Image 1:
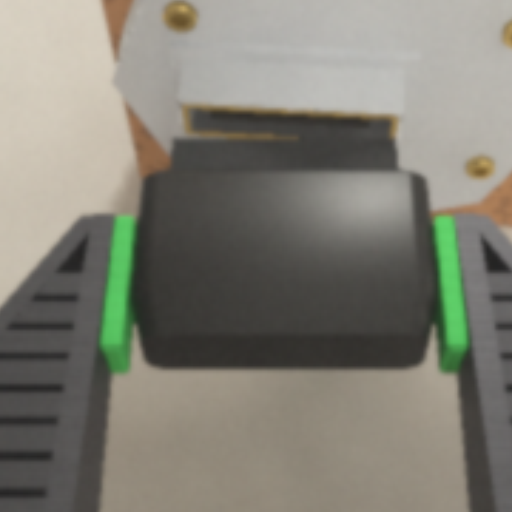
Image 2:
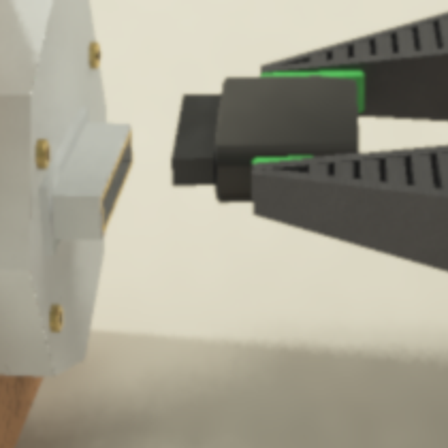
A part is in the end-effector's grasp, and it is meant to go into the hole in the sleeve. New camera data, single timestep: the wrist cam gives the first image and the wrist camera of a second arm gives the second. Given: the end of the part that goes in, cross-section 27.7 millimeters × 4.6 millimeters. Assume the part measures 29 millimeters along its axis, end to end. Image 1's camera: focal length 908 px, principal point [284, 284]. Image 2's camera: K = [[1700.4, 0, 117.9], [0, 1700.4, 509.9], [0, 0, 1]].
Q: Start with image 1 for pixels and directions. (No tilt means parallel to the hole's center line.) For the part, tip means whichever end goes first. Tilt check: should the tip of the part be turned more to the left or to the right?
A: right
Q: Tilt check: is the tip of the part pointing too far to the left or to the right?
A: left
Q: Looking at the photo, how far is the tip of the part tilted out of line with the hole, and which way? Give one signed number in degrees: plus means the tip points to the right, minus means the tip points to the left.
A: -4.0°
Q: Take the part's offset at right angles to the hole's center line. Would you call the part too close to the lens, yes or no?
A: Yes
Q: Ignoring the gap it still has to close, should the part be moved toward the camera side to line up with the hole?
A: No
